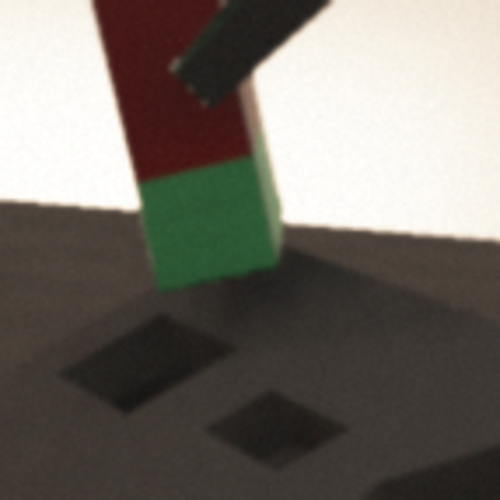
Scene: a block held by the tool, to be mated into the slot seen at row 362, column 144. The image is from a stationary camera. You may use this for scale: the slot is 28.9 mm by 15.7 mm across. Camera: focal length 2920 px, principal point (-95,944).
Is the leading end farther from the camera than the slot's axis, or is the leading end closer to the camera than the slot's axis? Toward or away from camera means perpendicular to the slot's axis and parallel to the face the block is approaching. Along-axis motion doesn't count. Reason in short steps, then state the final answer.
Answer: Leading end at (224,252), slot at (144,362)
Gap along the axis ≈ 6.4 mm
Pushed straight in, it lands at (244,297)
Its miss has a component of 13.1 px farther from the camera
Scale that way ≈ 2.38 px/mm
Offset = 13.1 / 2.38 = 5.5 mm
Answer: Farther
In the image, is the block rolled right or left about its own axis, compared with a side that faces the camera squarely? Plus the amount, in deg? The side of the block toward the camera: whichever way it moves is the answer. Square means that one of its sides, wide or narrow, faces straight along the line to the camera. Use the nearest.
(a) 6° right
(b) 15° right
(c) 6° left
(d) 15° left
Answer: c
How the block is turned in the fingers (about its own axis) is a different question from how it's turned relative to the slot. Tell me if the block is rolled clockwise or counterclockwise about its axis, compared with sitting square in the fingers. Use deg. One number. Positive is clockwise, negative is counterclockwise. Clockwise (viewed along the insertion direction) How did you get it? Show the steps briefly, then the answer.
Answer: Across its leading end, its midline runs from (170,265) to (278,239)
Square in the fingers, that would run from (171,268) to (277,237)
So it's rolled about 14° clockwise
Answer: 14
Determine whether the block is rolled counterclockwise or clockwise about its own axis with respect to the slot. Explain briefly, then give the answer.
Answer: Across its leading end, its midline runs from (170,265) to (278,239)
Matched to the slot, that would run from (173,269) to (274,235)
So it's rolled about 23° clockwise
Answer: Clockwise
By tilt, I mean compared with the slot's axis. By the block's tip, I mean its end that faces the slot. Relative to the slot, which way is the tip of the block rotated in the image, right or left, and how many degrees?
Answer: Left, 11 degrees
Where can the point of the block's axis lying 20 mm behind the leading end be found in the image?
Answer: (188,93)
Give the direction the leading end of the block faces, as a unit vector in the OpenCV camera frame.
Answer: [0.26, 0.87, 0.41]
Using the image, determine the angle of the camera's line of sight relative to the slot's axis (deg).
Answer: 73
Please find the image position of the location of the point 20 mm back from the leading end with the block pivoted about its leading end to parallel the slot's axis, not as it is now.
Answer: (158,106)
